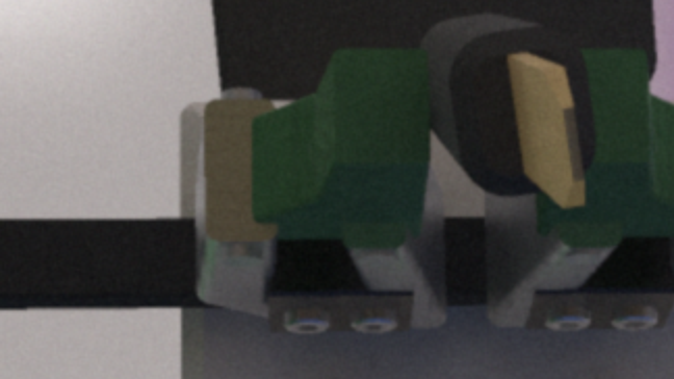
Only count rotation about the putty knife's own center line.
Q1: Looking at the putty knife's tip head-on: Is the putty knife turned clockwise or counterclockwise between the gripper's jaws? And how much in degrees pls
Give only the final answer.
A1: counterclockwise, 8°
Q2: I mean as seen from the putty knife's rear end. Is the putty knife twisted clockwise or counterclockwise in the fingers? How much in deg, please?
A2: clockwise, 8°
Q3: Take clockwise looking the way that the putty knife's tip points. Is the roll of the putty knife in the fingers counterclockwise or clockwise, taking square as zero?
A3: clockwise
